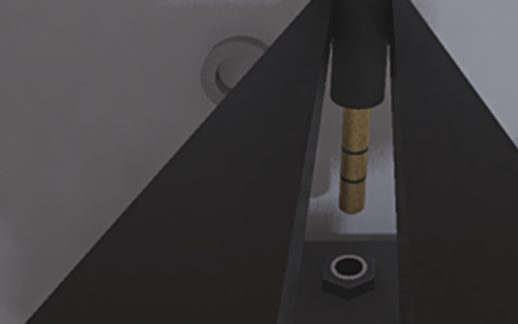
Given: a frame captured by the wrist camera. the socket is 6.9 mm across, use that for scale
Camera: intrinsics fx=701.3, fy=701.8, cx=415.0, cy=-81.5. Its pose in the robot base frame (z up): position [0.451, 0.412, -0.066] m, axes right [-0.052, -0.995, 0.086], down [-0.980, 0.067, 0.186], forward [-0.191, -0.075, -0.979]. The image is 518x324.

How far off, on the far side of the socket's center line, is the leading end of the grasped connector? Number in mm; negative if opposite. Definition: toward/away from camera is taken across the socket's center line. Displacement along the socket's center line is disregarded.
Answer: 1.1
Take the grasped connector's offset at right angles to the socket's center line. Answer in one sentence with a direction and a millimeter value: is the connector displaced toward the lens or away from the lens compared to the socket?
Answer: It is displaced 1.1 mm away from the lens.
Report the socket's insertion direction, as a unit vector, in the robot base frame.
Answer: [-0.99, 0.11, 0.00]
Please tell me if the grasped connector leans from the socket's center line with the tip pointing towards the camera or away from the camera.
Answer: Away
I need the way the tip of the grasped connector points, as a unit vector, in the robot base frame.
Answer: [-0.99, 0.12, -0.06]
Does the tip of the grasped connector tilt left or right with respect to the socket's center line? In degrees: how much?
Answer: 0°
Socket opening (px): (348, 266)
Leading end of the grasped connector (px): (351, 208)
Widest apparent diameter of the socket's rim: 28 px
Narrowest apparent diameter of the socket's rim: 19 px
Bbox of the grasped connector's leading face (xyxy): [342, 202, 360, 214]
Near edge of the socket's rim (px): (348, 276)
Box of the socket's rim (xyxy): [334, 257, 363, 276]
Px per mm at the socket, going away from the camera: 2.8
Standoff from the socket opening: 14.9 mm
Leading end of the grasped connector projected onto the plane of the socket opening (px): (348, 263)
